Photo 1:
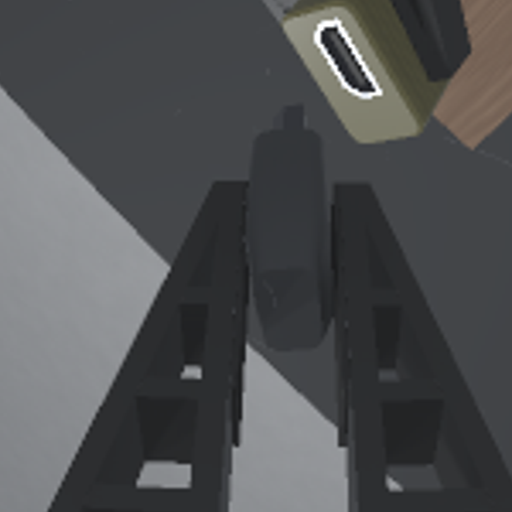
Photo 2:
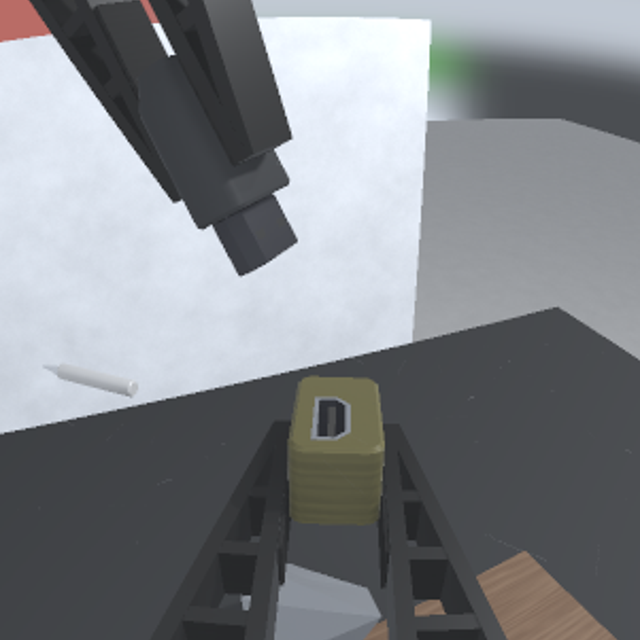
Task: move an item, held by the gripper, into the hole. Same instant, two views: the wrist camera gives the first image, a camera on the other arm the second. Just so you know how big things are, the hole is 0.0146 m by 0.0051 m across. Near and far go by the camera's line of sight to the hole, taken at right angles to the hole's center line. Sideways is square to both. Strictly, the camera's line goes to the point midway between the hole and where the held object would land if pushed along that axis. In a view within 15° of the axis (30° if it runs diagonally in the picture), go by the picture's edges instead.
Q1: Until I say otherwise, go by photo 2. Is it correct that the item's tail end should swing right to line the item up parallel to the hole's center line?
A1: yes
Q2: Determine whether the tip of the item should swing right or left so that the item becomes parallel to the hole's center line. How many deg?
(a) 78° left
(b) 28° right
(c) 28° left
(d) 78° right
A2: c
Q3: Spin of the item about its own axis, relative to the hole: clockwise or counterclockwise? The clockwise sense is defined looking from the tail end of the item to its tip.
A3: clockwise
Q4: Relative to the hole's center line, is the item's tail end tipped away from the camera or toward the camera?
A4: away
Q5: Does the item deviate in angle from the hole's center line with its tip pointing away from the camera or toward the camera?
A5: toward
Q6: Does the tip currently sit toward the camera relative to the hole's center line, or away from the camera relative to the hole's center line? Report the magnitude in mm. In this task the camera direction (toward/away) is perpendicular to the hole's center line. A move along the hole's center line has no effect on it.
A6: toward, 4.6 mm
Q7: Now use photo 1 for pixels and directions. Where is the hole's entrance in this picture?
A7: (345, 60)
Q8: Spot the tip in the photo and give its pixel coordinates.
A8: (292, 145)
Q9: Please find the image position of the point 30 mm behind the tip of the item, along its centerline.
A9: (290, 283)
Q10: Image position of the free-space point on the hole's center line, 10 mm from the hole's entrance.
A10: (320, 96)
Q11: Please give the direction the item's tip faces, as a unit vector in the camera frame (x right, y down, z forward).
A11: [0.00, -0.44, 0.90]
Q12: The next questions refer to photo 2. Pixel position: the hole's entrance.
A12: (331, 417)
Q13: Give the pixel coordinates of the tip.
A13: (273, 256)
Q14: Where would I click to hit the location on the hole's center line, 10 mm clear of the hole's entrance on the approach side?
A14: (333, 367)
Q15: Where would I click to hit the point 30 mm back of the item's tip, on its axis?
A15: (187, 90)
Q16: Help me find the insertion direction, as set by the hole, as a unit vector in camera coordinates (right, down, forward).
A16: [-0.04, 0.95, 0.31]
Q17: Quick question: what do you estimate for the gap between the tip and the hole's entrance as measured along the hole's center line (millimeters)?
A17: 31.0 mm
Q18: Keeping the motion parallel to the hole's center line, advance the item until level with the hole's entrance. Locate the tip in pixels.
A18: (275, 429)
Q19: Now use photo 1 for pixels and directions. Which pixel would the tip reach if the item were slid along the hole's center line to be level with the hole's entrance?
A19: (376, 25)
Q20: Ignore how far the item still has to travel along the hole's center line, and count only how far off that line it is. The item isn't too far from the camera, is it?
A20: No, it isn't.
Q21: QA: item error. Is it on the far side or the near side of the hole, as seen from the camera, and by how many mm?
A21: Near side, 11.1 mm
